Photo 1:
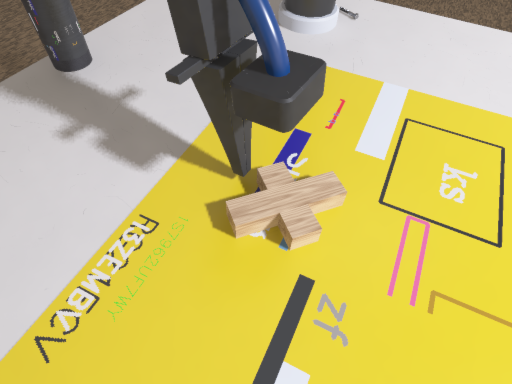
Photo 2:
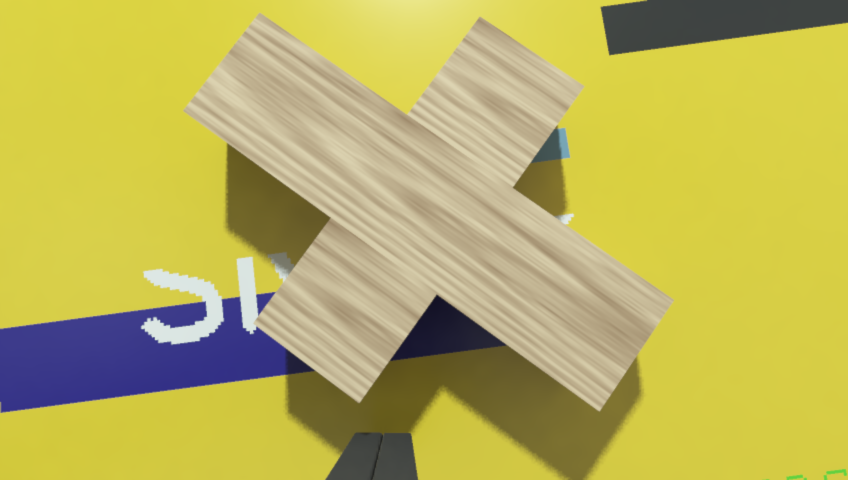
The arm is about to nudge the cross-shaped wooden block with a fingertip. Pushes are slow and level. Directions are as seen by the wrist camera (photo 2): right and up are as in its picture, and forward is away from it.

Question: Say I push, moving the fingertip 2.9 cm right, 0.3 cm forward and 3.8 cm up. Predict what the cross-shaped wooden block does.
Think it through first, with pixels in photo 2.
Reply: The push goes from (384, 456) to (518, 273).
In photo 2, it goes mostly up.
The center of mass is at (422, 210).
The push's line passes right of the center of mass.
Pushing up, right of the center of mass, turns it counterclockwise.
Answer: It slides, and turns counterclockwise by about 20° (seen from above).

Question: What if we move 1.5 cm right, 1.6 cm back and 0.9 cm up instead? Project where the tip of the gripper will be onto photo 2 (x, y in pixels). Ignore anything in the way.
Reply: (462, 448)
